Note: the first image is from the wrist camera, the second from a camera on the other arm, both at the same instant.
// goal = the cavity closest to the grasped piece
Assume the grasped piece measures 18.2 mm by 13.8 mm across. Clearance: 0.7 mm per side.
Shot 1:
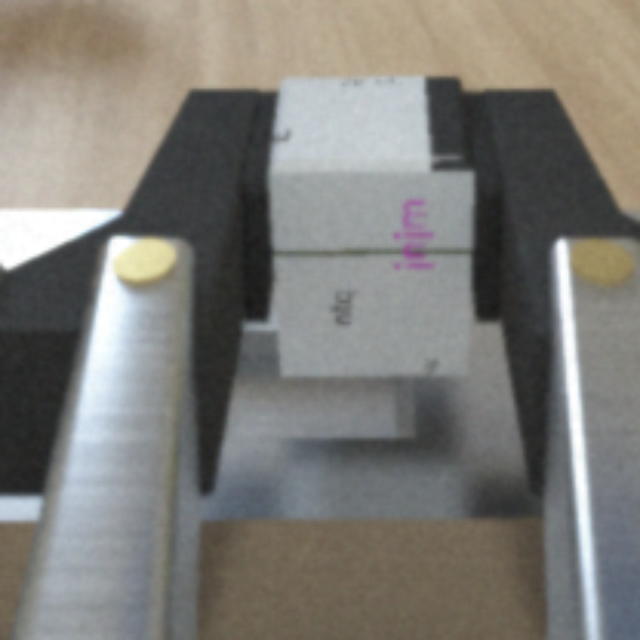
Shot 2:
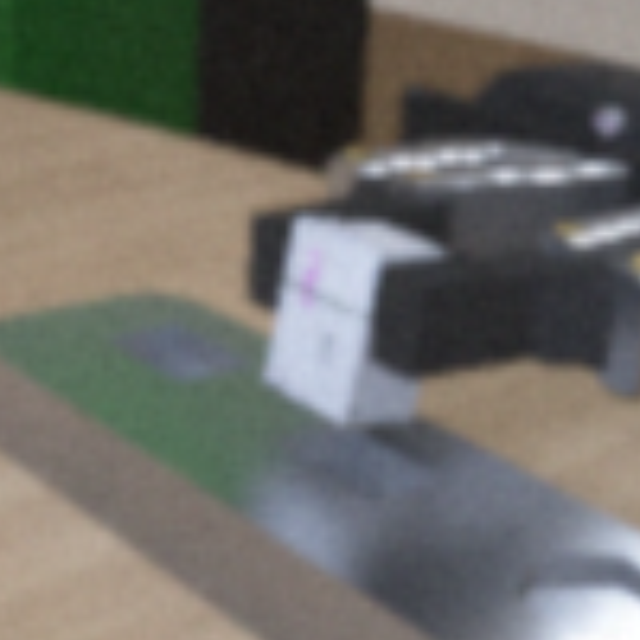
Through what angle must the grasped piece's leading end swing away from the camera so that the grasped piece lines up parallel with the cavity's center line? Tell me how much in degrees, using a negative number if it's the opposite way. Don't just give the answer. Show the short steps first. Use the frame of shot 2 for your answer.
If it were straight, the grasped piece would be seen about 68° from end-on
It's seen about 73° from end-on
Its rear end leans 73 - 68 = 5° away from the camera, so its leading end points towards the camera
Answer: 5

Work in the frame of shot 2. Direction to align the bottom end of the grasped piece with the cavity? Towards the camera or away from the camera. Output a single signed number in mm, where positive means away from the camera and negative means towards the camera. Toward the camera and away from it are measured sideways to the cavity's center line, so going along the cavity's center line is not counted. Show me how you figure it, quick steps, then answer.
Shot 2: leading end at (337, 403), cavity at (366, 456)
Shot 1: leading end at (374, 324), cavity at (301, 367)
Let g be the gap along the axis, d the offset away from shot 2's camera, and s the offset to the right in shot 2
s ≈ -5.0 mm
In shot 2 it looks 7.3 mm out along the axis: 0.91 g + 0.41 d = 7.3
In shot 1 it looks 3.6 mm out along the axis: 0.76 g - 0.48 d - 0.44 s = 3.6
Solving: g = 5.4 mm, d = 5.7 mm
Answer: -5.7

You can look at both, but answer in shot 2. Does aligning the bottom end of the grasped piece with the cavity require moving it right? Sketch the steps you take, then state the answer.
Leading end at (337, 403), cavity at (366, 456)
Gap along the axis ≈ 5.5 mm
Pushed straight in, it lands at (334, 436)
Its miss has a component of 33.6 px left
Scale that way ≈ 6.72 px/mm
Offset = 33.6 / 6.72 = 5.0 mm
Answer: Yes

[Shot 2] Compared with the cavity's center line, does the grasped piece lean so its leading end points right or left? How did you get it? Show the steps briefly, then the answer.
Leading end at (337, 403)
20 mm back along its center line: (364, 274)
If it were straight, that would be at (348, 275)
The difference has a component of 15.8 px right
At about 6.91 px/mm, that's 15.8 / 6.91 = 2.3 mm
Its rear end leans asin(2.3 / 20) = 7° that way, so its leading end points left
Answer: Left

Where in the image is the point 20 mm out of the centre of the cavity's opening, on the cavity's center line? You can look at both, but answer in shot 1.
(298, 198)

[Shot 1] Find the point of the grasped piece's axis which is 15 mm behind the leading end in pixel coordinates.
(372, 210)

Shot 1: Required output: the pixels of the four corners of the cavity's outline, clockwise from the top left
(218, 317), (392, 317), (396, 423), (196, 424)

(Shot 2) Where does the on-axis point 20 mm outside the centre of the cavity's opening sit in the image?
(379, 327)

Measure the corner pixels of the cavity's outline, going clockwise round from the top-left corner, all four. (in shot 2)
(284, 441), (361, 422), (449, 470), (371, 492)

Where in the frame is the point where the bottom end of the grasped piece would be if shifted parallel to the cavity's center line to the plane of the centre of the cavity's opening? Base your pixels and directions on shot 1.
(373, 369)
